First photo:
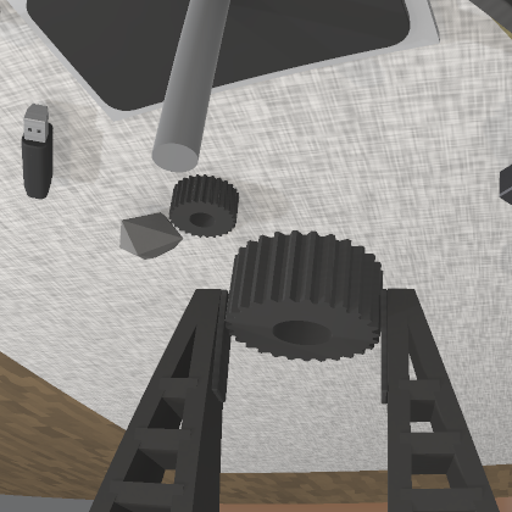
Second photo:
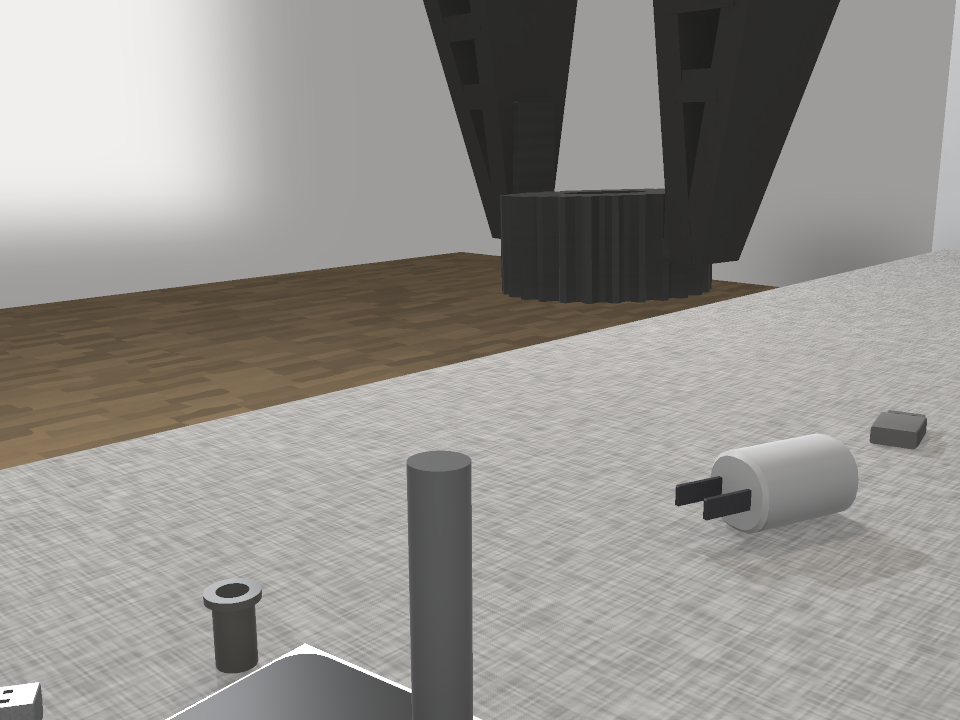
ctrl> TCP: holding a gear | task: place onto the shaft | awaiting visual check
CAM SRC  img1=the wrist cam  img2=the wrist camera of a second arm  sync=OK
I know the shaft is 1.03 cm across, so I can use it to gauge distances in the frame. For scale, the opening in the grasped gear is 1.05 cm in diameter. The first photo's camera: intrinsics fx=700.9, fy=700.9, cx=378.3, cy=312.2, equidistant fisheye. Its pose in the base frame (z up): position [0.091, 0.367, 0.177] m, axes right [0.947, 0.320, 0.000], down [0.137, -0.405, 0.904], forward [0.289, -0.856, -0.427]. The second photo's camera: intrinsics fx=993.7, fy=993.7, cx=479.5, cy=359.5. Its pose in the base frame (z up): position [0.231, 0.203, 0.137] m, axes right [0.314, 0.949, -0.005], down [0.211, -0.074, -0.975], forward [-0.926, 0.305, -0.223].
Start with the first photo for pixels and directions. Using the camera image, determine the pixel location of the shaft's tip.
[174, 158]
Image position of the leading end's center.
[308, 269]
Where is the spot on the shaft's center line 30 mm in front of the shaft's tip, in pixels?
[152, 281]
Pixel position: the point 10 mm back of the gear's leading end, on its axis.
[303, 320]
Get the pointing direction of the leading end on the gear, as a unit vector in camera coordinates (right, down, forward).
[0.04, -0.90, 0.43]
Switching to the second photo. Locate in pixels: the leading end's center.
[605, 289]
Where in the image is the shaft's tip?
[438, 460]
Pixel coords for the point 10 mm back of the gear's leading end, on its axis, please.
[604, 211]
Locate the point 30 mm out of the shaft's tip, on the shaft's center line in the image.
[436, 271]
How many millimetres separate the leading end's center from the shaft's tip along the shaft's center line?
30.6 mm
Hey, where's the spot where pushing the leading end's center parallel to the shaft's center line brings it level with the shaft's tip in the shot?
[600, 510]
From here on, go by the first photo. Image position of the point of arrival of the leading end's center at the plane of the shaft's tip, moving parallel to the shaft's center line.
[316, 137]
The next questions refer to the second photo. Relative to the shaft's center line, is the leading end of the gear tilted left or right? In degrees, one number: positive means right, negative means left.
2
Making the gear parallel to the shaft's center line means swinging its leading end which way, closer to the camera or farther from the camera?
farther
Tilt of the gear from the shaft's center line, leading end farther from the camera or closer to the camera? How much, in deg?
2 deg closer
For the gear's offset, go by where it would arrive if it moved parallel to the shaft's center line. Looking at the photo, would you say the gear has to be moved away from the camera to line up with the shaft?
Yes
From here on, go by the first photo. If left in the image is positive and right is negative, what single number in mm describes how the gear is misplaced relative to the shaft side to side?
-28.7 mm
